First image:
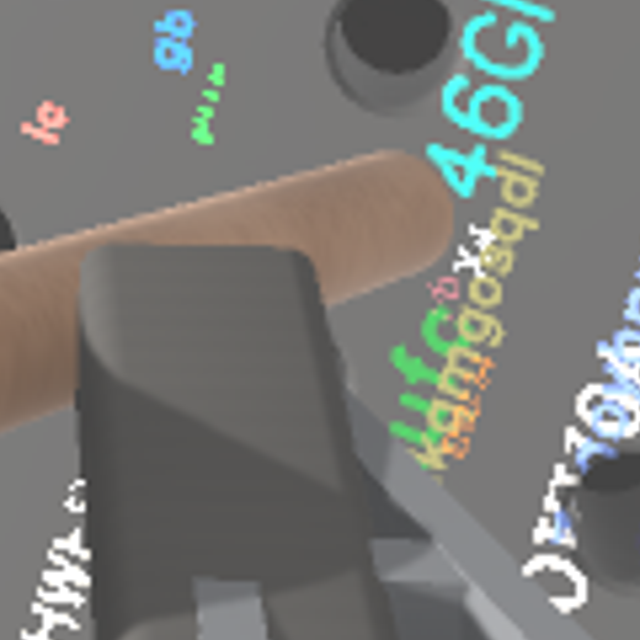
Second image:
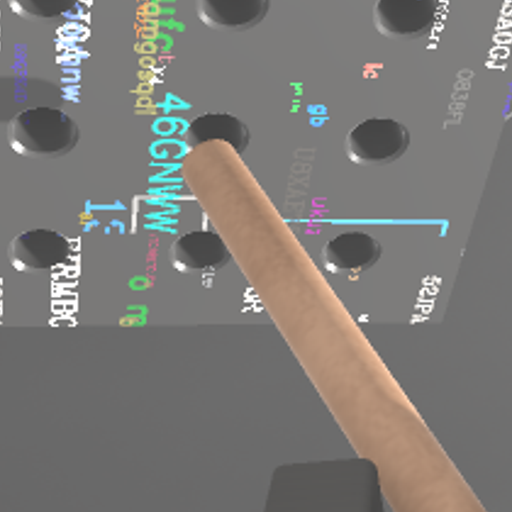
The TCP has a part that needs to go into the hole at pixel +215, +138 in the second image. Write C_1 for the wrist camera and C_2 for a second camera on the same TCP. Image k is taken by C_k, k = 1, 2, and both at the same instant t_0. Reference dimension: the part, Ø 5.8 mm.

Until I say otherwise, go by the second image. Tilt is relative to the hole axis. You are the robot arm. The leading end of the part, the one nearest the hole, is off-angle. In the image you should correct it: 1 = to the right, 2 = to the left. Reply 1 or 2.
1

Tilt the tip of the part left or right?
Right

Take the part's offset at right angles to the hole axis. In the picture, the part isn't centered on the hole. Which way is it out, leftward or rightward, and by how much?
Leftward, 1.0 mm

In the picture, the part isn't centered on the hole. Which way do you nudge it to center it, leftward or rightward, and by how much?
Rightward, 1.0 mm

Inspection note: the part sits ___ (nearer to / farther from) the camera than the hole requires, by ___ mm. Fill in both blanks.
Nearer to, 7.0 mm

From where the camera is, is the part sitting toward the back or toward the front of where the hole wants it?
front

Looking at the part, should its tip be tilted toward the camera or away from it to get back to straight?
toward
